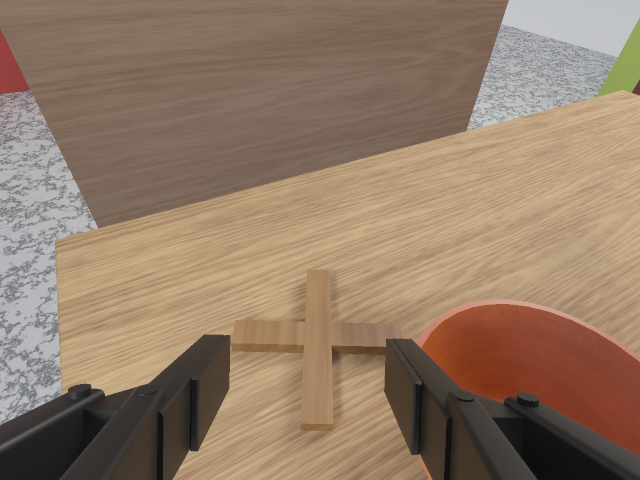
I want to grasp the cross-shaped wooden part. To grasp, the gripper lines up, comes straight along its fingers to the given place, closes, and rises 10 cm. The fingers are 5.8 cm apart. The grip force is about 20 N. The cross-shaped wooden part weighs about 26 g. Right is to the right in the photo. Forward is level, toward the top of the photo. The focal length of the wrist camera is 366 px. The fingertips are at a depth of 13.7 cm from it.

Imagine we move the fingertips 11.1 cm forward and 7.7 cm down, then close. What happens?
The fingers miss it, and close on air.
